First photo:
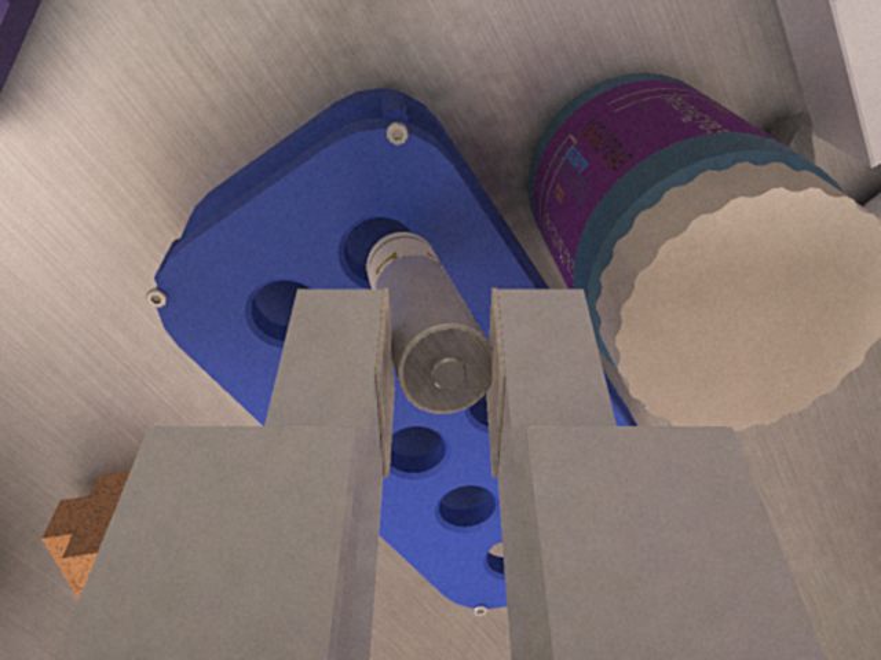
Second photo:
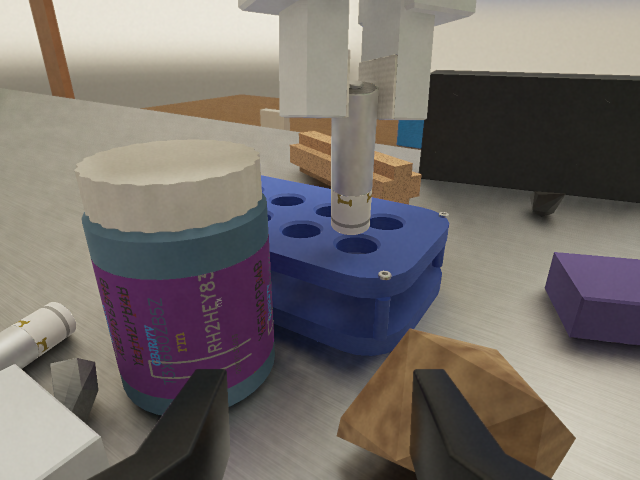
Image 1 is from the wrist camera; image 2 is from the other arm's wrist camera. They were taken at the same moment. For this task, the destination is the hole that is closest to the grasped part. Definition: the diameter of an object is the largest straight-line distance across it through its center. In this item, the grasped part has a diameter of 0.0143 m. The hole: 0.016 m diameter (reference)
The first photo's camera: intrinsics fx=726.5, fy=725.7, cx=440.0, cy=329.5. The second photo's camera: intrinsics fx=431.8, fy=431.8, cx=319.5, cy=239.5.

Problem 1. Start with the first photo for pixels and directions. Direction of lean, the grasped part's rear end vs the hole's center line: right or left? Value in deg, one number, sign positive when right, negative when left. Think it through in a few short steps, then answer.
Tip at [401, 265]
50 mm back along its center line: [448, 371]
If it were straight, that would be at [417, 419]
The difference has a component of 33.3 px right
At about 6.93 px/mm, that's 33.3 / 6.93 = 4.8 mm
Its rear end leans asin(4.8 / 50) = 6° that way, so its tip points left
Answer: 6

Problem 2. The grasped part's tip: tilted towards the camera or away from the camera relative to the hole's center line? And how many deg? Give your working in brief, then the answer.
If it were straight, the grasped part would be seen about 27° from end-on
It's seen about 19° from end-on
Its rear end leans 27 - 19 = 8° towards the camera, so its tip points away from the camera
Answer: 8° away

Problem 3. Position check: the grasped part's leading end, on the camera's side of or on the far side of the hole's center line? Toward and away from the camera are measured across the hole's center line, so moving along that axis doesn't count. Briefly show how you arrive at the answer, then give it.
The first photo: tip at [401, 265], hole at [381, 253]
The second photo: tip at [350, 224], hole at [356, 243]
Let g be the gap along the axis, d the offset away from the first photo's camera, and s the offset to the right in the first photo
s ≈ 4.1 mm
In the first photo it looks 2.6 mm out along the axis: 0.44 g + 0.9 d - 0.03 s = 2.6
In the second photo it looks 6.8 mm out along the axis: 0.9 g + 0.36 d - 0.23 s = 6.8
Solving: g = 9.2 mm, d = -1.5 mm
Answer: camera's side
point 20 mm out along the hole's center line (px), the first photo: [383, 299]
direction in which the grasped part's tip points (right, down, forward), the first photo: [-0.18, -0.38, 0.91]
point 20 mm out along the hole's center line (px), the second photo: [359, 194]
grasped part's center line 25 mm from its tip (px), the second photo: [352, 162]
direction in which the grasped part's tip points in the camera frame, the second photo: [0.01, 0.81, 0.58]
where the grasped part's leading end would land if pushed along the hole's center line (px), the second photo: [349, 246]
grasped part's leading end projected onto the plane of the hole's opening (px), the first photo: [399, 246]

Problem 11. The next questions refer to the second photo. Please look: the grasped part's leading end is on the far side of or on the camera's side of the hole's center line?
camera's side

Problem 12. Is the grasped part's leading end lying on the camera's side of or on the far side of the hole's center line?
camera's side

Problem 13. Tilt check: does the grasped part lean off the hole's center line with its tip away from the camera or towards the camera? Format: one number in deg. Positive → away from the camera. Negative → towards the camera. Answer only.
10

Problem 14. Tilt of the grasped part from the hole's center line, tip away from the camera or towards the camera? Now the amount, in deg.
10° away
